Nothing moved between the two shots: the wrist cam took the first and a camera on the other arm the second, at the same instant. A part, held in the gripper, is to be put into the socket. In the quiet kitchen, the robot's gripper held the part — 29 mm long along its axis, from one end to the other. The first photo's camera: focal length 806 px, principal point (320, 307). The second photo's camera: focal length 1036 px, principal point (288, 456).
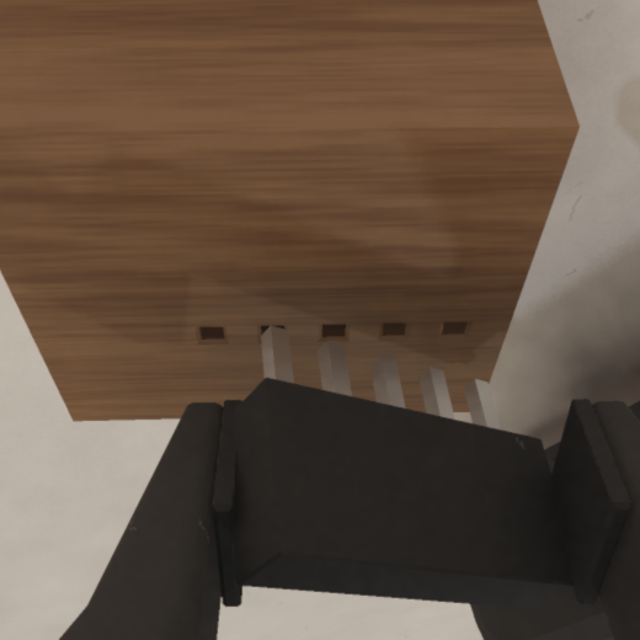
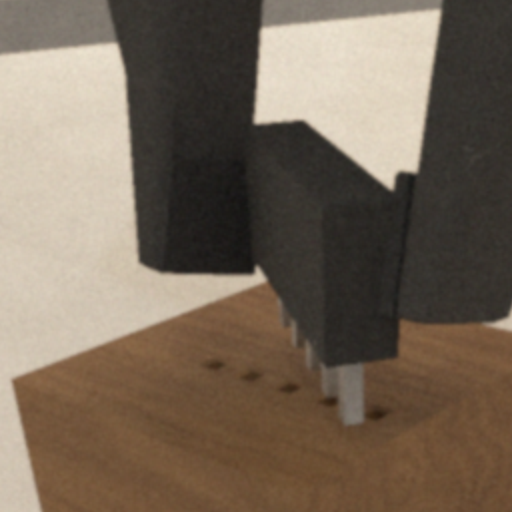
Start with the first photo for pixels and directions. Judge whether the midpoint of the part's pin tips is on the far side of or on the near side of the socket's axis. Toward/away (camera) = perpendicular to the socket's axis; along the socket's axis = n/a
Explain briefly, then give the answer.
The first photo: leading end at (382, 360), socket at (333, 333)
The second photo: leading end at (317, 367), socket at (289, 386)
Let g be the gap along the axis, d the offset away from the first photo's camera, and s the offset to the right in the first photo
s ≈ 6.0 mm
In the first photo it looks 3.9 mm out along the axis: 0.82 g + 0.57 d - 0.02 s = 3.9
In the second photo it looks 2.2 mm out along the axis: 0.92 g - 0.29 d - 0.26 s = 2.2
Solving: g = 4.3 mm, d = 0.8 mm
Answer: far side
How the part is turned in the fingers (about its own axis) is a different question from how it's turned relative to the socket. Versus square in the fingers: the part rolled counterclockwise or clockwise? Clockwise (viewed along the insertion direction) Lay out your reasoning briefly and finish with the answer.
Across its leading end, its midline runs from (265, 330) to (482, 386)
Square in the fingers, that would run from (248, 372) to (512, 349)
So it's rolled about 31° clockwise
Answer: clockwise
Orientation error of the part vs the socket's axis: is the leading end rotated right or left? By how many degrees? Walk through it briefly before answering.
Leading end at (382, 360)
20 mm back along its center line: (410, 508)
If it were straight, that would be at (396, 508)
The difference has a component of 13.6 px right
At about 8.79 px/mm, that's 13.6 / 8.79 = 1.5 mm
Its tail end leans asin(1.5 / 20) = 4° that way, so its leading end points left
Answer: left, 4°
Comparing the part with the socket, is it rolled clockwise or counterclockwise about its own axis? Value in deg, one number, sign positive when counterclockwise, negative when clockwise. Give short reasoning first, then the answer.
Across its leading end, its midline runs from (265, 330) to (482, 386)
Matched to the socket, that would run from (248, 372) to (512, 349)
So it's rolled about 31° clockwise
Answer: -31
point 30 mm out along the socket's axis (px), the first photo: (346, 558)
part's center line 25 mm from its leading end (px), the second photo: (313, 186)
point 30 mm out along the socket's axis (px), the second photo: (269, 175)
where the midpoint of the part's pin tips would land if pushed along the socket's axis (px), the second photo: (319, 396)
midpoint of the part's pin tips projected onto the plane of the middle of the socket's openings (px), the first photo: (379, 333)
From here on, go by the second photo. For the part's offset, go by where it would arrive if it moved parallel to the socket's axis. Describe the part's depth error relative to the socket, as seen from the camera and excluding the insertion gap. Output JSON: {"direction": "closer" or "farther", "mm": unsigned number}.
{"direction": "closer", "mm": 4.5}
